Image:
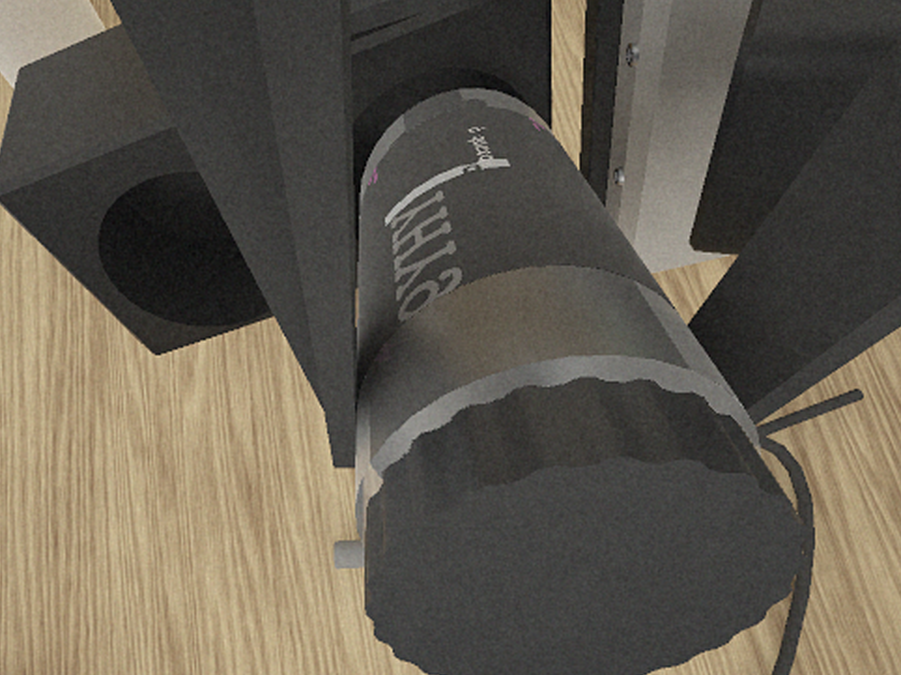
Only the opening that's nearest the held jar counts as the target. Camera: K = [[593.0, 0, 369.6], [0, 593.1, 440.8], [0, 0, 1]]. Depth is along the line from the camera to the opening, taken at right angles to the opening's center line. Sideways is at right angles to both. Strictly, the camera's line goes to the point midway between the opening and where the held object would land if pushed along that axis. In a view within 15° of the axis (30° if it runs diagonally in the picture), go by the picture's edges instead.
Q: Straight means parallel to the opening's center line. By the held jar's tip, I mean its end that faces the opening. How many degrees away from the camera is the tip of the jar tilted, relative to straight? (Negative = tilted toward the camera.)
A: 18°
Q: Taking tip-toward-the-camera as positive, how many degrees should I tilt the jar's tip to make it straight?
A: 18 degrees
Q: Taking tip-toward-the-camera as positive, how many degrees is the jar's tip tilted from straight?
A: -18 degrees
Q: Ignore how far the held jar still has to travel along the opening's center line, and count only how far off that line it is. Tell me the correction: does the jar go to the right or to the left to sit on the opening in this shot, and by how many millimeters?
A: To the left, 4.2 millimeters
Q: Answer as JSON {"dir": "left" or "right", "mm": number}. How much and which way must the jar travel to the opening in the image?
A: {"dir": "left", "mm": 4.2}
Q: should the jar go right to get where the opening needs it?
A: no
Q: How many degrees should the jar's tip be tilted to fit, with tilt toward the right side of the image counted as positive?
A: -2°
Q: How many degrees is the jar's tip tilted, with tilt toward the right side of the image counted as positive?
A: 2°
